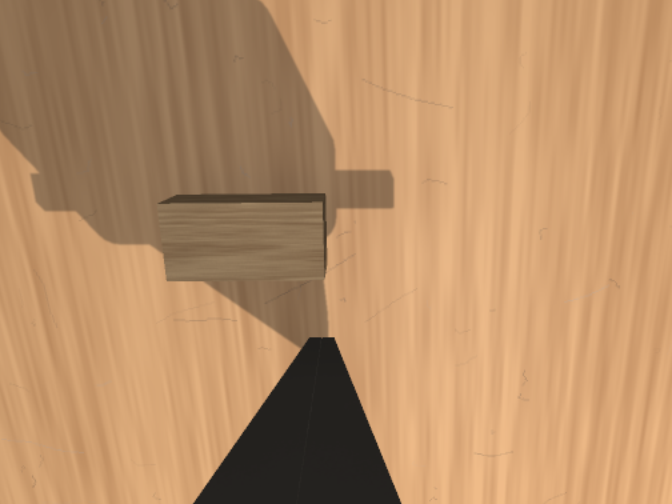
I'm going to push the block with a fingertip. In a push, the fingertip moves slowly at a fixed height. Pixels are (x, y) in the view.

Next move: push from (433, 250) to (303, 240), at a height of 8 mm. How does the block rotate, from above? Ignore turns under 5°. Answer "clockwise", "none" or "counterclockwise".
none

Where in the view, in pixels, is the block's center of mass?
(248, 236)

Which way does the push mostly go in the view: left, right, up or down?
left
